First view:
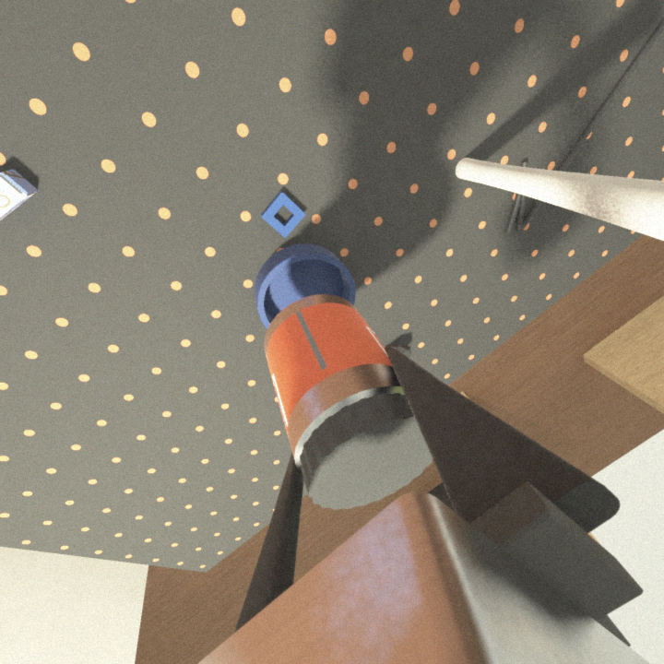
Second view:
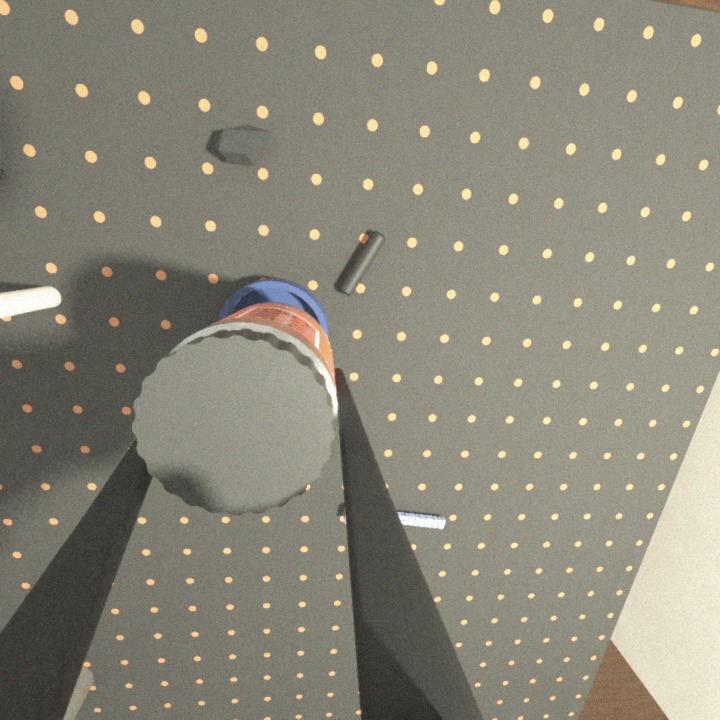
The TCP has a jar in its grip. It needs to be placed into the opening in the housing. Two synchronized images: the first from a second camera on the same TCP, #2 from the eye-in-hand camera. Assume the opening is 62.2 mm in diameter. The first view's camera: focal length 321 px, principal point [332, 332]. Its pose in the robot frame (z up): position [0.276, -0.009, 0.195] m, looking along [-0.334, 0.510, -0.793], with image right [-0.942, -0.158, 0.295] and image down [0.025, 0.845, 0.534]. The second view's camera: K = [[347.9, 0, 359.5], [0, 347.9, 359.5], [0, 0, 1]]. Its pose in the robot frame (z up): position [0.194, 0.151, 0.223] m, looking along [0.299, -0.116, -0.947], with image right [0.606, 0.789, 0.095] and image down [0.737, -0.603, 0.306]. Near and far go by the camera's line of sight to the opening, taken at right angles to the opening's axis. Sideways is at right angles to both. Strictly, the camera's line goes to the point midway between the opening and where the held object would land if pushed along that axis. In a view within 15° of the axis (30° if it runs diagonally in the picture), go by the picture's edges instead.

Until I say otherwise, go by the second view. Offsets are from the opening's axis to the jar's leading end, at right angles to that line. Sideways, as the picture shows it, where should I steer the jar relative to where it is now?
Further left
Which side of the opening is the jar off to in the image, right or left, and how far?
Right, 6.6 mm
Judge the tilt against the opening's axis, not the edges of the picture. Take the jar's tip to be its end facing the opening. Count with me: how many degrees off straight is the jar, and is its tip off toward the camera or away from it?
3 degrees, away from the camera.
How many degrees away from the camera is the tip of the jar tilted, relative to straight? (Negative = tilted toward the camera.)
3°
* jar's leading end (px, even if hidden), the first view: [314, 337]
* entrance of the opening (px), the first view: [308, 302]
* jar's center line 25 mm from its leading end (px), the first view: [327, 363]
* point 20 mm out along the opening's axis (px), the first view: [315, 316]
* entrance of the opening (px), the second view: [273, 336]
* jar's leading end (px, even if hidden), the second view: [275, 358]
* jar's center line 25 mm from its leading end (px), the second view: [268, 371]
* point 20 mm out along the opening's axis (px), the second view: [268, 345]
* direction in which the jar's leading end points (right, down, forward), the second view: [-0.10, -0.25, 0.96]
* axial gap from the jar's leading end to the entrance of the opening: 39.3 mm
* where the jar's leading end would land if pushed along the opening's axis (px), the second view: [283, 339]
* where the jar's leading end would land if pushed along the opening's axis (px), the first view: [300, 306]
